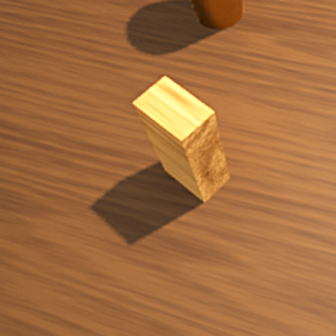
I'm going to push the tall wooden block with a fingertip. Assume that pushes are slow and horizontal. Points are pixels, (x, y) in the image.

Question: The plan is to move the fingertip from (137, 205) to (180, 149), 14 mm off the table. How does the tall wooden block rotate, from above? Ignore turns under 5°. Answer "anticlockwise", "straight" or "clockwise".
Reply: clockwise
